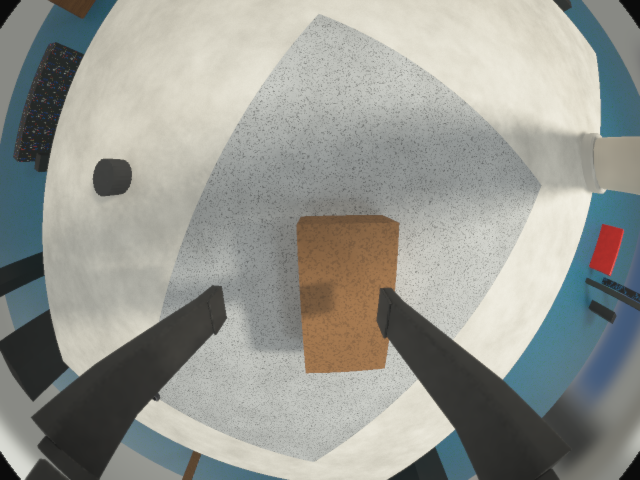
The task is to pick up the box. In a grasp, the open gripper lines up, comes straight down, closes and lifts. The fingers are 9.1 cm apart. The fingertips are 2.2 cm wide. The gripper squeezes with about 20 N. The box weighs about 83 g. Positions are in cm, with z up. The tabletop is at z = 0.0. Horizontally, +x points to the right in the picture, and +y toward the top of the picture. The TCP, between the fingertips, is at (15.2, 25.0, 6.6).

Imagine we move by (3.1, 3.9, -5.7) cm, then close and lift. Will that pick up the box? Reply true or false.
true

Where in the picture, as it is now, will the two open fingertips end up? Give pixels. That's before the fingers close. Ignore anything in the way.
(284, 223) and (401, 224)
